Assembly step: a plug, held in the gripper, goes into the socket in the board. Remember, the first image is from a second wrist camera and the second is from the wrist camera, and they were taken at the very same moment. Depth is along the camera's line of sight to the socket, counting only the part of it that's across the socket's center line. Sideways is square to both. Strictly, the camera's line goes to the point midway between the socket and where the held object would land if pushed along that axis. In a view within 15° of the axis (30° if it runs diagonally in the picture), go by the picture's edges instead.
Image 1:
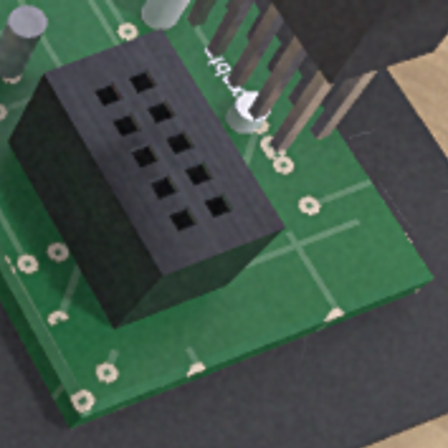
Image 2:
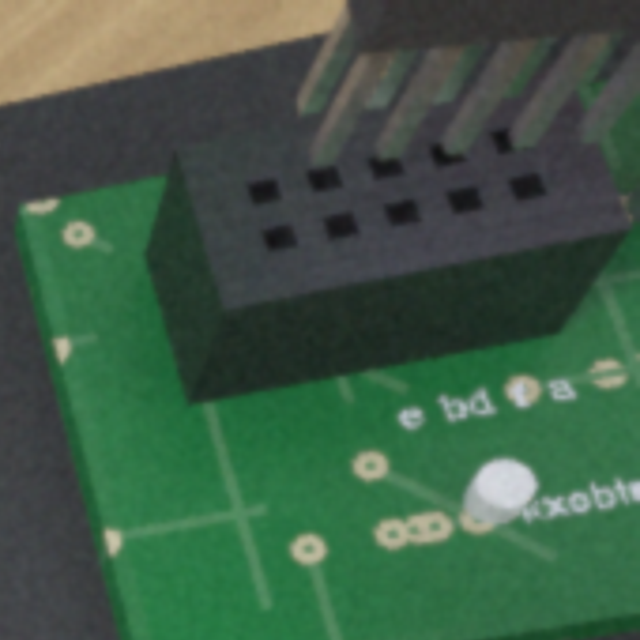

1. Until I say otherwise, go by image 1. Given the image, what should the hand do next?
Tilt the plug's top 6° right and 3° to the near side, pivoting on its bottom. Roll it 4° counterclockwise, as seen from its top. Shift the plug 3 mm left and 2 mm to the near side. Then slide it straight in.
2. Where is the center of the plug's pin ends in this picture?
(255, 75)
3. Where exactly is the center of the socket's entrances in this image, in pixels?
(162, 148)
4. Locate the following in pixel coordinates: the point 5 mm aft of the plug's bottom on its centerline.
(286, 26)
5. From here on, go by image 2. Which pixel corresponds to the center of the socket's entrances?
(395, 186)
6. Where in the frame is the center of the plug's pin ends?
(446, 120)
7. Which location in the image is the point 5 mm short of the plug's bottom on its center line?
(492, 46)
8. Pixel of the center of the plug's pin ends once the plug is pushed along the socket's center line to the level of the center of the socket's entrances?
(391, 233)
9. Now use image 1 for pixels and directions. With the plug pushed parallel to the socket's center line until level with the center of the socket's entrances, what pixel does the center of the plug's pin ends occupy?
(199, 146)
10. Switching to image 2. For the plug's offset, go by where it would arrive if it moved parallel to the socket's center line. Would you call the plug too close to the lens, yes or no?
Yes
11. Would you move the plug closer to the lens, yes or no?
No
